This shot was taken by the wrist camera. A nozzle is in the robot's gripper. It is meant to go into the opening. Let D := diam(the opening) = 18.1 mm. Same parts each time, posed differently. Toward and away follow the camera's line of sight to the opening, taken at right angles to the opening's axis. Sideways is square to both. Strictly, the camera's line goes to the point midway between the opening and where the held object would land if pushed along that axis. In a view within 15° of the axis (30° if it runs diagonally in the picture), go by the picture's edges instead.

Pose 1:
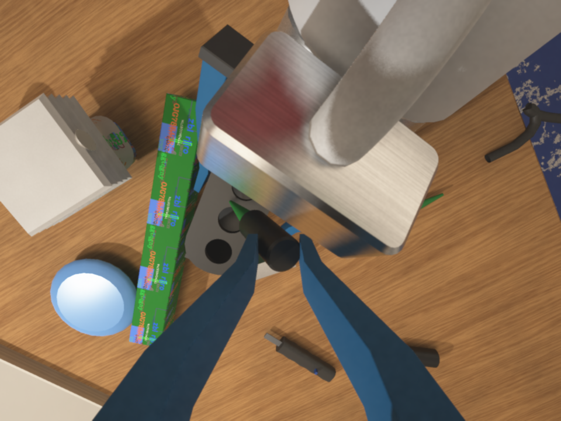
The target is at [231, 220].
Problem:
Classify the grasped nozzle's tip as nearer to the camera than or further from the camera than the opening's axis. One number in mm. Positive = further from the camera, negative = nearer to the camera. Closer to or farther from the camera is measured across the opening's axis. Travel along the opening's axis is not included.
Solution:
-12.0
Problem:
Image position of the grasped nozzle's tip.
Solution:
[230, 201]
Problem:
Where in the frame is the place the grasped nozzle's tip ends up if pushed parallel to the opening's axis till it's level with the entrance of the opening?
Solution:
[231, 200]

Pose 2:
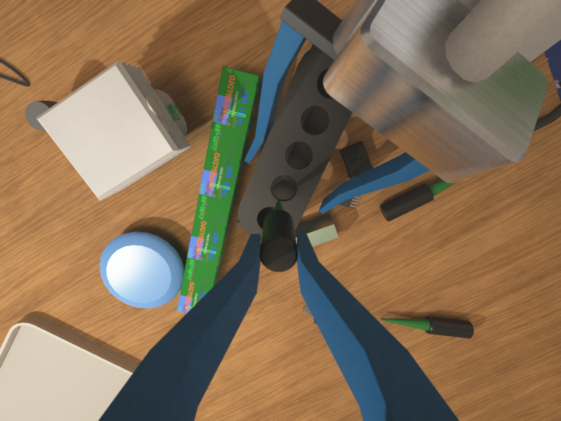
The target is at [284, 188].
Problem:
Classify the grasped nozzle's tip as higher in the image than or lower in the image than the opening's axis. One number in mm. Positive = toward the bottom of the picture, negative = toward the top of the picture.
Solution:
6.0
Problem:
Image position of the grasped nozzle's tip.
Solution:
[278, 201]
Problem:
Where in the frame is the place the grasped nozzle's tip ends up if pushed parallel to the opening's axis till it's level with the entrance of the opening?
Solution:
[278, 197]

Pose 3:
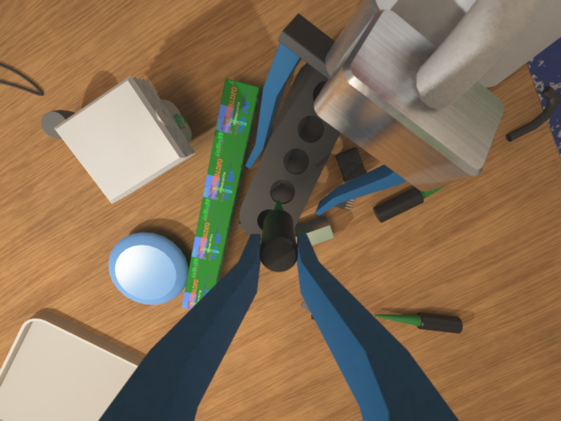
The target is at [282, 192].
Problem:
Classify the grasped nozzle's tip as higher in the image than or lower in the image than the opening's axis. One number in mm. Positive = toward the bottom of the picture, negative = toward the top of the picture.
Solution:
0.0
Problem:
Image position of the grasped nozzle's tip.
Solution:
[278, 201]
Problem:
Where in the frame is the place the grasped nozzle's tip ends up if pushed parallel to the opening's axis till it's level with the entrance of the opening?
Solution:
[278, 192]

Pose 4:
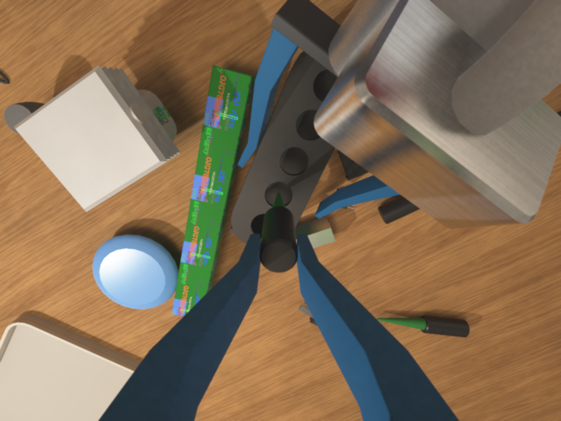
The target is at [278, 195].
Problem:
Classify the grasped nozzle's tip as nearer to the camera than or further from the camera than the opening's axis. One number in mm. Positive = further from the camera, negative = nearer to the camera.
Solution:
-1.7
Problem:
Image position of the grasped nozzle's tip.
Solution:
[278, 194]
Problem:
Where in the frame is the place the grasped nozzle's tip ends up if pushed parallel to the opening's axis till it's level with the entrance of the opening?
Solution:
[278, 192]

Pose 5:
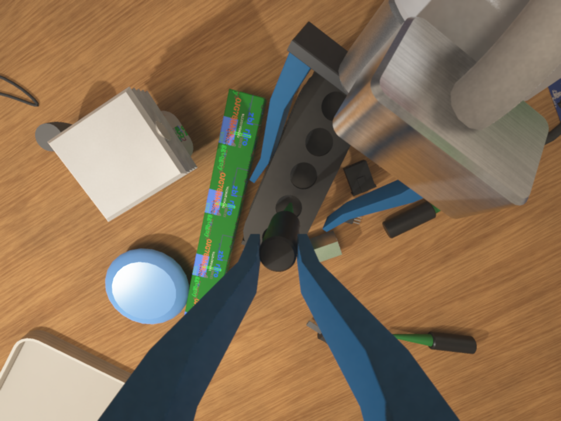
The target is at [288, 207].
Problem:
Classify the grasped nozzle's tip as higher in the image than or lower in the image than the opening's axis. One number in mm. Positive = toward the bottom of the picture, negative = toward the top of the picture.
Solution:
-5.8
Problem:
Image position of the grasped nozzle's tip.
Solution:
[290, 204]
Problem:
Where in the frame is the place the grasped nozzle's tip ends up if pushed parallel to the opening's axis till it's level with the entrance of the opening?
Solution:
[290, 199]

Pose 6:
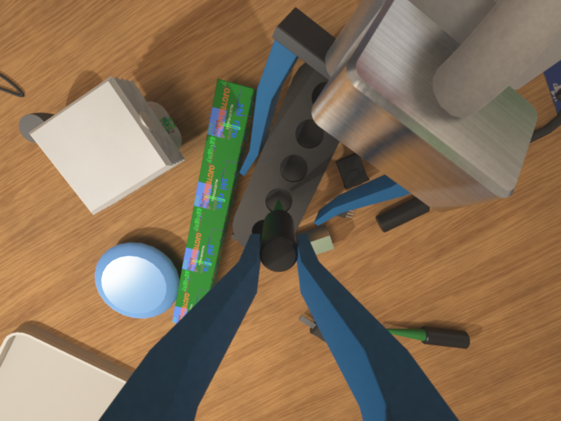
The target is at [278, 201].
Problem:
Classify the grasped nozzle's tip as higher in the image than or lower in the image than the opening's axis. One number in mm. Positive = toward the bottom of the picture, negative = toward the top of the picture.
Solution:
-2.1
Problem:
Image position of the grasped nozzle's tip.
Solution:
[278, 201]
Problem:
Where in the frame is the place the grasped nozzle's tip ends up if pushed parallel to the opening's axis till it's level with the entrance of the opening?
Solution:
[278, 198]

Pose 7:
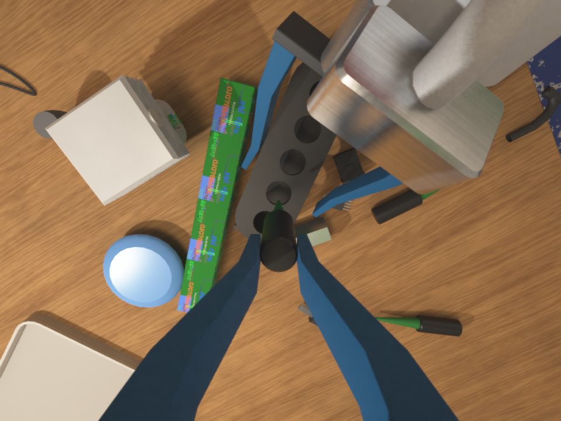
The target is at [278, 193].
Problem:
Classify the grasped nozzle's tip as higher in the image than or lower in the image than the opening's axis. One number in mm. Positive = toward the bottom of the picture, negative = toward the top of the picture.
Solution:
0.0
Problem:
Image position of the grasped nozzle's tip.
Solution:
[278, 201]
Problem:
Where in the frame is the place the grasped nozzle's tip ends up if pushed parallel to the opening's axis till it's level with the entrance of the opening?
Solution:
[278, 193]

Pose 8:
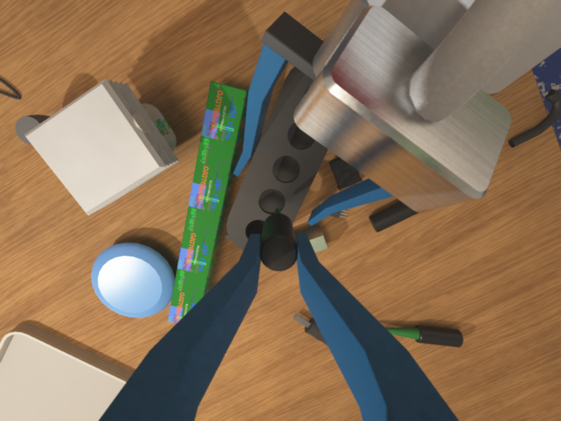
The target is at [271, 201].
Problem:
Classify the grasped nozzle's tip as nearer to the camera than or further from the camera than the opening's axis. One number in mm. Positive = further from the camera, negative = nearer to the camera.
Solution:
1.8
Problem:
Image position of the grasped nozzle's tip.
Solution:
[277, 209]
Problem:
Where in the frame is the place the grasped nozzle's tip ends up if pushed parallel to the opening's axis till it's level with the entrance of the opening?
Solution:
[277, 204]
